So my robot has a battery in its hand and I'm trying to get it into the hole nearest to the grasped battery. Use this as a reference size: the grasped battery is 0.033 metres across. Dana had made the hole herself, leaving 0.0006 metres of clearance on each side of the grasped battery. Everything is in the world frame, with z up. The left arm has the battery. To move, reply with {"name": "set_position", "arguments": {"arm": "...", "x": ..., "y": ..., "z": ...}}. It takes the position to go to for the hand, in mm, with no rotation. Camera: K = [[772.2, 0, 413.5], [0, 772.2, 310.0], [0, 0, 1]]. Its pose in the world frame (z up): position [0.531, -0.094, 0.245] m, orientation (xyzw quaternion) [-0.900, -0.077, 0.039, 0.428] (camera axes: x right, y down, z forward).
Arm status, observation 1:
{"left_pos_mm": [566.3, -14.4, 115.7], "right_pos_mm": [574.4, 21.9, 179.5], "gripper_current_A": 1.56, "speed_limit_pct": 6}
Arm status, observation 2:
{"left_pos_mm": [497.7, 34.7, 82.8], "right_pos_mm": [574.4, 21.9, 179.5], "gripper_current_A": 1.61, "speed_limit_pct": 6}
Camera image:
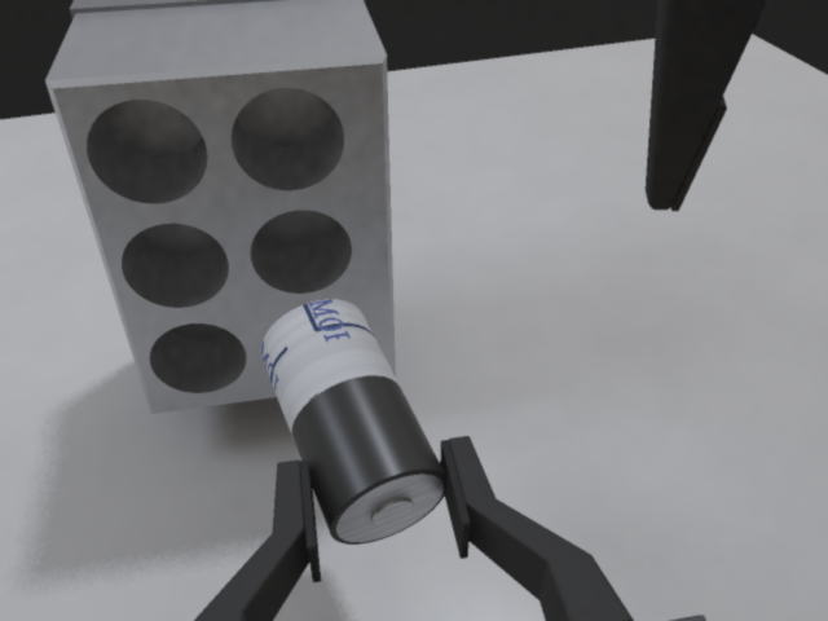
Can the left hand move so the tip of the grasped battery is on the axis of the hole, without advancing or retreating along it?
{"name": "set_position", "arguments": {"arm": "left", "x": 497.4, "y": 34.6, "z": 86.2}}

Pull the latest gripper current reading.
1.61 A
